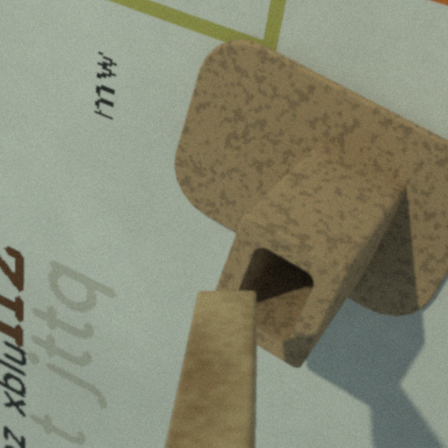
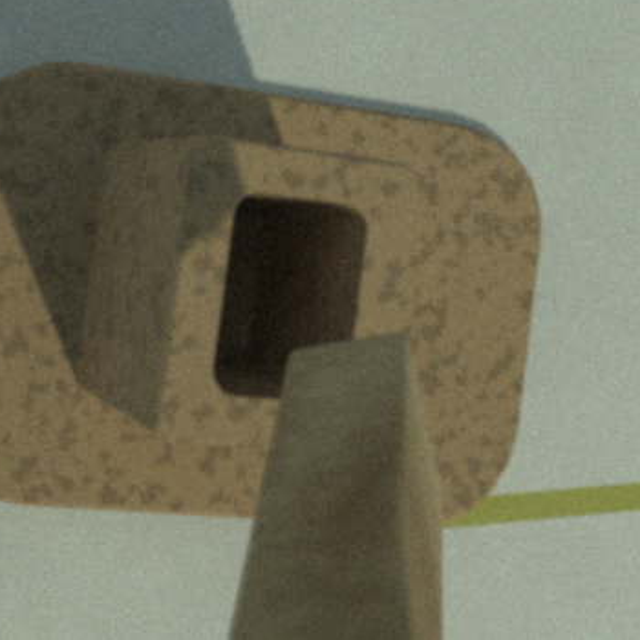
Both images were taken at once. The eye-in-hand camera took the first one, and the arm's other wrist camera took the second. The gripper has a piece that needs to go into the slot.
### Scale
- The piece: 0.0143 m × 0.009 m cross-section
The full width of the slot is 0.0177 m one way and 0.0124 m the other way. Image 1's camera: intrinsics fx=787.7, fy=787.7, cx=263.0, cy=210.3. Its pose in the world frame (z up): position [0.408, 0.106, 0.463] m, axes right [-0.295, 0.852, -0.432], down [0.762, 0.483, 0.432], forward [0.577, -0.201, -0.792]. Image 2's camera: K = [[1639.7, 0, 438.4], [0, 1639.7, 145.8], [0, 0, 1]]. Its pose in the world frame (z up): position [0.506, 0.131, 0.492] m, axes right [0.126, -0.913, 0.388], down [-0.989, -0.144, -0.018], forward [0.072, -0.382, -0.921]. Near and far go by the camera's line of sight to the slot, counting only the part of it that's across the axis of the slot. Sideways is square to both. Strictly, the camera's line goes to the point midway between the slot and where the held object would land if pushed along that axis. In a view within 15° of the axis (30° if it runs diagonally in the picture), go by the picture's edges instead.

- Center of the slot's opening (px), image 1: [271, 295]
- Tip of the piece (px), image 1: [227, 332]
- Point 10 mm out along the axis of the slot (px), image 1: [247, 325]
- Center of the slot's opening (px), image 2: [291, 298]
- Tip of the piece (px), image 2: [366, 426]
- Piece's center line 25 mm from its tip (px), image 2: [349, 610]
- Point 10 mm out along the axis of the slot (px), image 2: [329, 306]
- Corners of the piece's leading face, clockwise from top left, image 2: [287, 349], [408, 328], [444, 501], [327, 521]
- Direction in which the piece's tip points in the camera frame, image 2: [0.00, -0.28, 0.96]
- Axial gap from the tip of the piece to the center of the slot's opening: 2.20 cm
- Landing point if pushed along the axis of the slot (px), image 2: [278, 390]
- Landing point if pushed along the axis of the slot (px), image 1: [286, 263]
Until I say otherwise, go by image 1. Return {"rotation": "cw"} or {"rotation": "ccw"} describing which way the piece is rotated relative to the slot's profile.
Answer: {"rotation": "ccw"}
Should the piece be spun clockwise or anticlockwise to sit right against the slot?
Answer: clockwise
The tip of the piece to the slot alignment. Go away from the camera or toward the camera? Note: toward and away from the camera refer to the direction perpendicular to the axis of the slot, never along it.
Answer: Away
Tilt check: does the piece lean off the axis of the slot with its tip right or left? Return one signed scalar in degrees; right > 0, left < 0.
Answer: -14
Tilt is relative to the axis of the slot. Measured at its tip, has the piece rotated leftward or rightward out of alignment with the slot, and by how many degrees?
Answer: Leftward, 14°
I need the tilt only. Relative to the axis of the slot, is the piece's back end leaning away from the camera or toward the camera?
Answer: Toward
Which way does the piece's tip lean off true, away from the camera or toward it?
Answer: Away
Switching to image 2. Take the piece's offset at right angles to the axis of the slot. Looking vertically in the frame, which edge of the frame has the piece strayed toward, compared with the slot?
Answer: The bottom edge
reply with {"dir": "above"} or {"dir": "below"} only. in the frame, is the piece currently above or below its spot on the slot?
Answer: {"dir": "below"}
